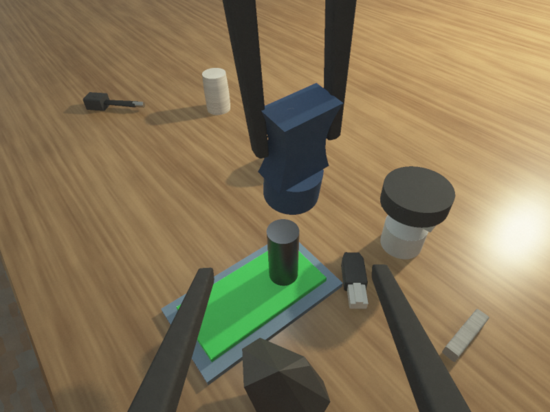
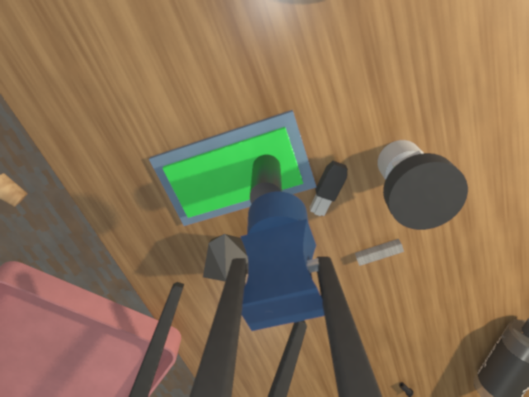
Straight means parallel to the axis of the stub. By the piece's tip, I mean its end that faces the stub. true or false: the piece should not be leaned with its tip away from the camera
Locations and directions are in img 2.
false

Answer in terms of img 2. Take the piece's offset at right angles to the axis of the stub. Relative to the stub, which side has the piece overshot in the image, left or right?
Right

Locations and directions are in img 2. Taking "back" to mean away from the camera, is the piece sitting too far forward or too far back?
too far forward

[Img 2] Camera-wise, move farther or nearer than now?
Farther
